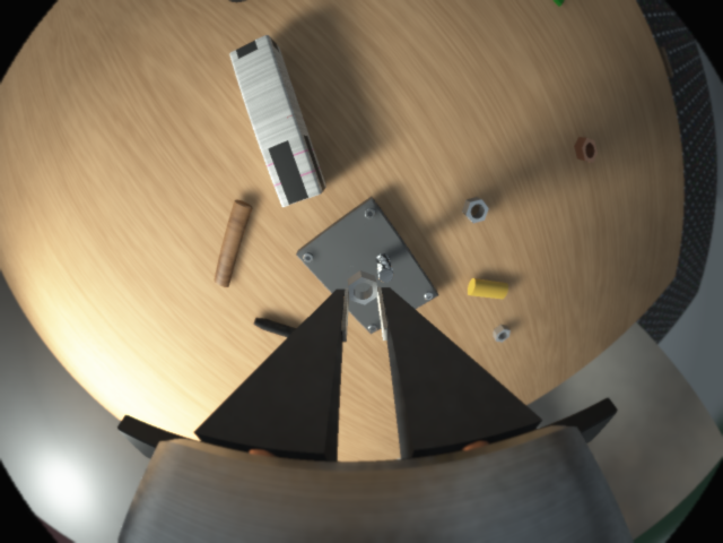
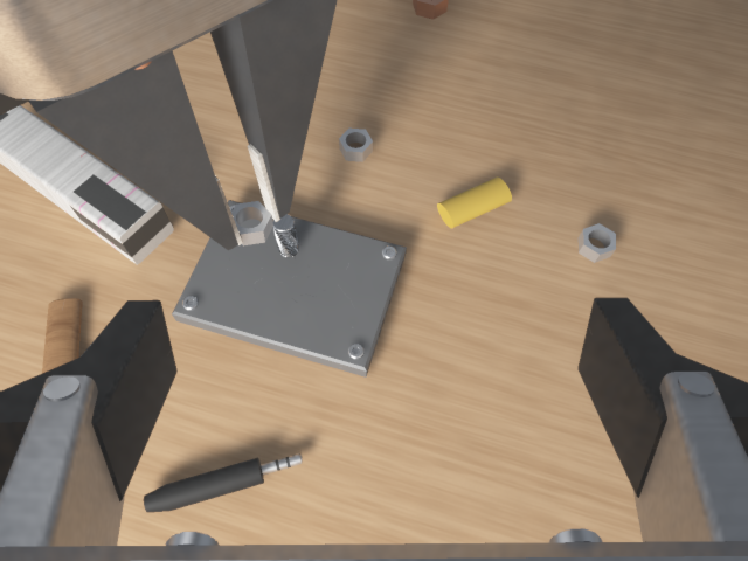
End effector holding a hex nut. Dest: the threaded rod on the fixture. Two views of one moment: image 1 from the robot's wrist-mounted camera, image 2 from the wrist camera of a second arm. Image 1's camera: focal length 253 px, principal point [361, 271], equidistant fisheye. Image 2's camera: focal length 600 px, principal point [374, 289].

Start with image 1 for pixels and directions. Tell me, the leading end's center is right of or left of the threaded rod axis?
left
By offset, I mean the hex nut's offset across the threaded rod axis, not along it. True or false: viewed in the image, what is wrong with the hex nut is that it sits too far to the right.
False
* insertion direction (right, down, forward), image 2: [-0.02, 0.45, 0.89]
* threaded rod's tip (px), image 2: [283, 222]
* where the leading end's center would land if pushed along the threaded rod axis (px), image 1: [361, 276]
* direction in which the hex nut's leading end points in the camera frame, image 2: [-0.06, 0.51, 0.86]
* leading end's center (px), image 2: [251, 229]
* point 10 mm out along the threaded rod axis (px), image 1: [388, 286]
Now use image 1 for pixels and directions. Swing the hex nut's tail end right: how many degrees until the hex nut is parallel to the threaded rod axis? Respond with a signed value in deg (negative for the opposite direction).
-4
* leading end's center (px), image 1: [361, 283]
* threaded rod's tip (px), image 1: [386, 276]
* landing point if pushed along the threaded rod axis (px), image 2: [255, 239]
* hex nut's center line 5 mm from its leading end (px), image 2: [250, 220]
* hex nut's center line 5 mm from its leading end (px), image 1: [362, 289]
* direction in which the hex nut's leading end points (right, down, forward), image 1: [-0.09, -0.45, 0.89]
